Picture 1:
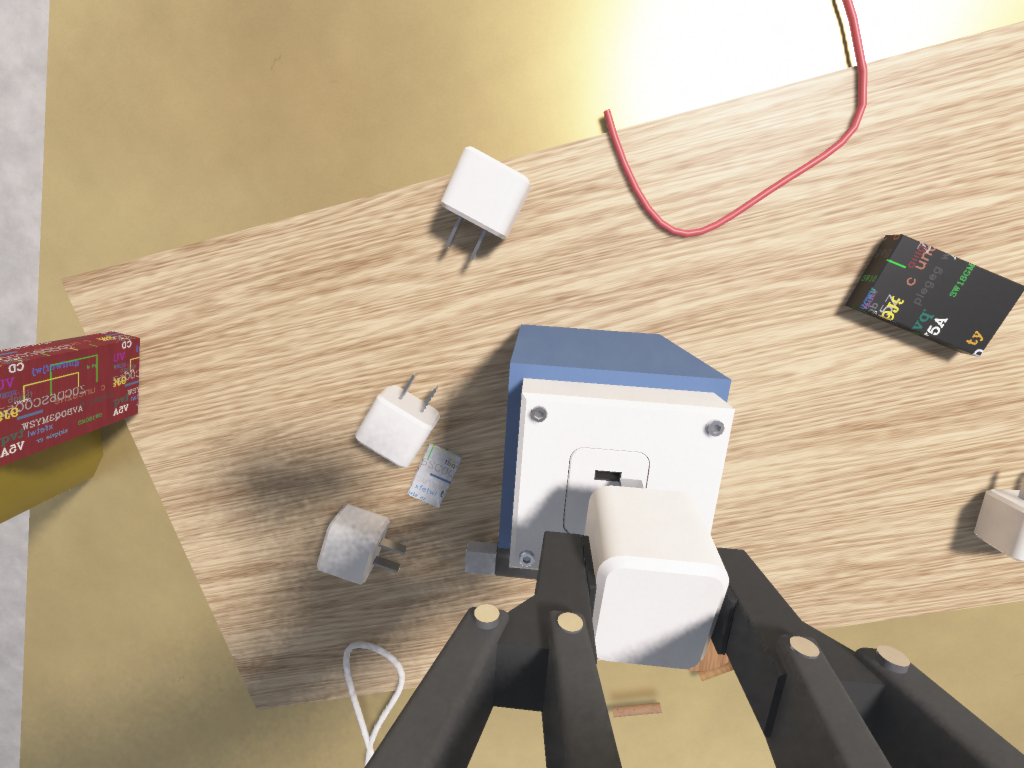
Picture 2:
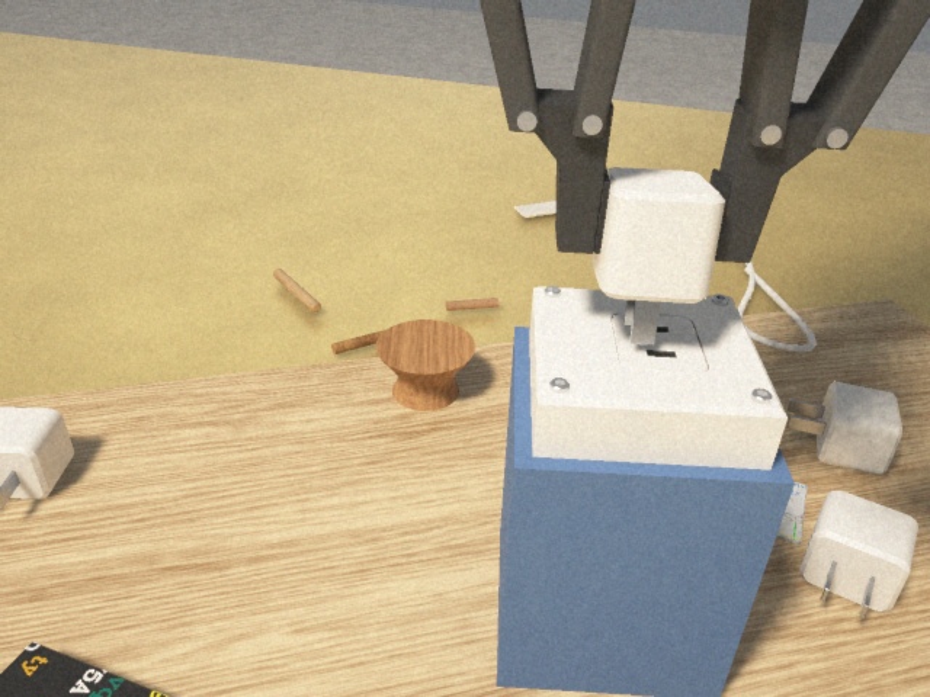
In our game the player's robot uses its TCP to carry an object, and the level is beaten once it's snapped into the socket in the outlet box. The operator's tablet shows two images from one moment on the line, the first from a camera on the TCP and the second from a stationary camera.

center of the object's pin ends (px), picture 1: (626, 497)
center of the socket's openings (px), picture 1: (605, 495)
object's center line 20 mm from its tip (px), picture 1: (637, 546)
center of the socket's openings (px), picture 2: (657, 341)
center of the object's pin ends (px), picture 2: (638, 334)
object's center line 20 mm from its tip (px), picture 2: (648, 265)
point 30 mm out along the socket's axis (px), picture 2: (676, 243)
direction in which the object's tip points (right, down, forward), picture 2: [-0.05, 0.91, 0.41]
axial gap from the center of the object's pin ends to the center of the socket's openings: 0.0023 m
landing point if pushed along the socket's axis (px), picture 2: (636, 341)
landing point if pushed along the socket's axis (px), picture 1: (625, 494)
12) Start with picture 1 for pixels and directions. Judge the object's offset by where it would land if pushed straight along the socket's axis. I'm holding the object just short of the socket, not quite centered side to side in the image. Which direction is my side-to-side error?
Rightward.
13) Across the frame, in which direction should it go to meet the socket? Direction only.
left
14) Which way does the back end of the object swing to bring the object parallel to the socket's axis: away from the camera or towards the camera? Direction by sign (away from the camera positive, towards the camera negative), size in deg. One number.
-8
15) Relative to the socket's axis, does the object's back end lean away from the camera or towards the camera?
away
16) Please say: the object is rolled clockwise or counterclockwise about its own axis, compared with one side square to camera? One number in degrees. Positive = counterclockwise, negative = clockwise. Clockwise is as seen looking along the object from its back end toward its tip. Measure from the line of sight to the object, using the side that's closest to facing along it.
-19
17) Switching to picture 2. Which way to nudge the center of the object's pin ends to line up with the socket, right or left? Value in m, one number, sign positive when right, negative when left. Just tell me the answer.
+0.0056
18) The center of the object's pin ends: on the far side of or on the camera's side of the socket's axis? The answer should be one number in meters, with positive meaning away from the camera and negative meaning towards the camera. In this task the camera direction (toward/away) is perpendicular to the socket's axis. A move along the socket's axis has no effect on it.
-0.0022
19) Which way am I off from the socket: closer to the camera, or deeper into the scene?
Closer to the camera.
